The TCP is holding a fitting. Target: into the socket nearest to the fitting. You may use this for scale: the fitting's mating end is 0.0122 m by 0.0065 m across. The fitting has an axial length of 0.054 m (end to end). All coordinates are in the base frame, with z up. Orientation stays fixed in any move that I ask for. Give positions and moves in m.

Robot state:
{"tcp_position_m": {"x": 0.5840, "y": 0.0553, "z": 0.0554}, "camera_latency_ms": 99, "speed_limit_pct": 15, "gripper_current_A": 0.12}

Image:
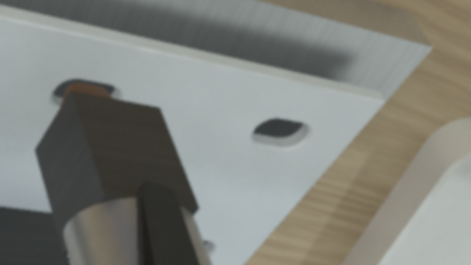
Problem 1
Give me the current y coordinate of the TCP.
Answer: 0.0553 m
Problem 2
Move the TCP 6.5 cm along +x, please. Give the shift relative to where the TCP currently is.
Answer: {"x": 0.0650, "y": 0.0000, "z": 0.0000}
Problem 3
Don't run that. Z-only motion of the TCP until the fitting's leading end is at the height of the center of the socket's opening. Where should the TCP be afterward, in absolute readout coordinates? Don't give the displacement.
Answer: {"x": 0.5840, "y": 0.0553, "z": 0.0502}
